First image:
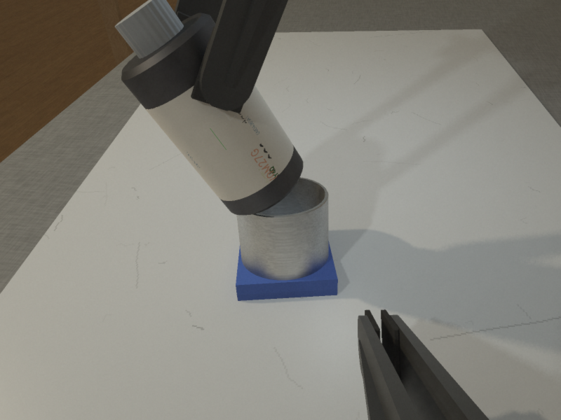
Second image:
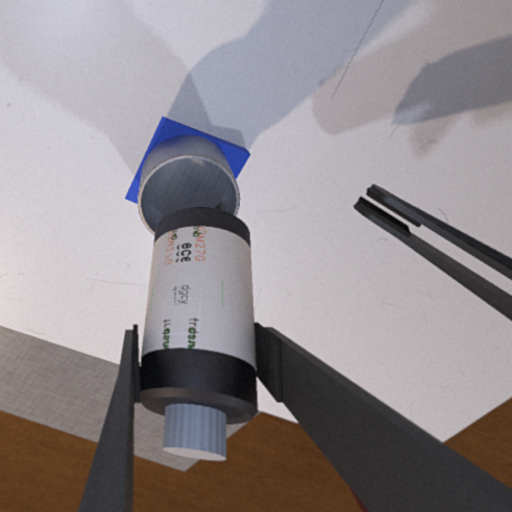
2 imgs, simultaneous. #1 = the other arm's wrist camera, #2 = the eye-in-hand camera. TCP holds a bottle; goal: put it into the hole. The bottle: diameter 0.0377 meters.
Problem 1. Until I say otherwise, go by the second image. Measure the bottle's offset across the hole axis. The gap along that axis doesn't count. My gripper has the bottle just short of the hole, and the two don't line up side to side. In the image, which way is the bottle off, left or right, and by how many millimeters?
Right, 4 mm

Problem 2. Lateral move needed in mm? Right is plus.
-4 mm

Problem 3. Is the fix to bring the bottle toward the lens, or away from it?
Toward the lens, 10 mm.

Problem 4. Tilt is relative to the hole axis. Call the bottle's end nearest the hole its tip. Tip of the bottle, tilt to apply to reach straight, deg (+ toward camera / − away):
-28°

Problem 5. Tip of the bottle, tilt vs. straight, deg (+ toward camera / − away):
28°

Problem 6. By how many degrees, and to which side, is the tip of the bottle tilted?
9° to the right

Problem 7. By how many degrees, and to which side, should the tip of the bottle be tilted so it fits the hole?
9° to the left
